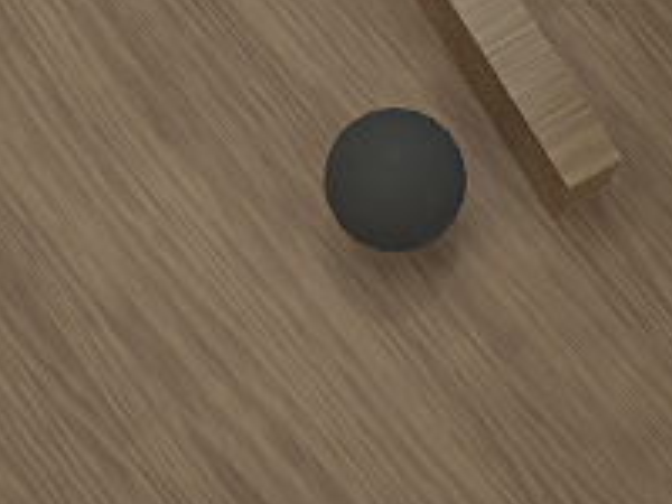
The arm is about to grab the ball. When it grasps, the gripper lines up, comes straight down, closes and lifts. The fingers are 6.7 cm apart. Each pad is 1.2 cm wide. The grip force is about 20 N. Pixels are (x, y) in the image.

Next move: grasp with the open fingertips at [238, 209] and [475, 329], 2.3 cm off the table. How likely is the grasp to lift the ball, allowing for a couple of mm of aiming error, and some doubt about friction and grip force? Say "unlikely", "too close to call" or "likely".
unlikely
